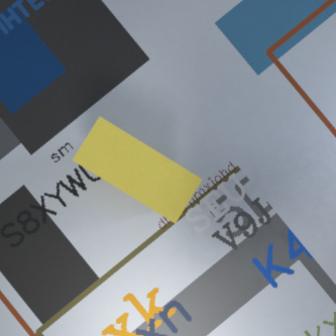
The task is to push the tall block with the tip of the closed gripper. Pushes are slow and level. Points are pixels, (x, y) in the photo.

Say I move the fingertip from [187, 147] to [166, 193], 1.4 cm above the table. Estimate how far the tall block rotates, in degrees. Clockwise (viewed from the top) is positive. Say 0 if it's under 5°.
27
